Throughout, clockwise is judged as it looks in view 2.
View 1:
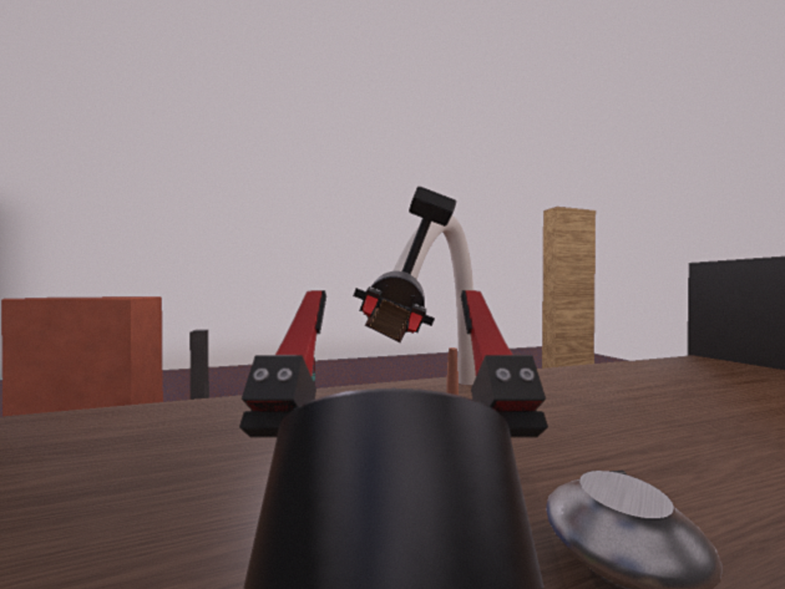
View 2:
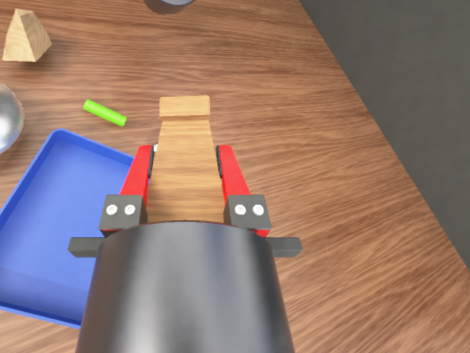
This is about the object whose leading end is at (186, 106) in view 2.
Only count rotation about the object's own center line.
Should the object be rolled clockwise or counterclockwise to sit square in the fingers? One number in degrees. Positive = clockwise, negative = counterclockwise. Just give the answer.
5
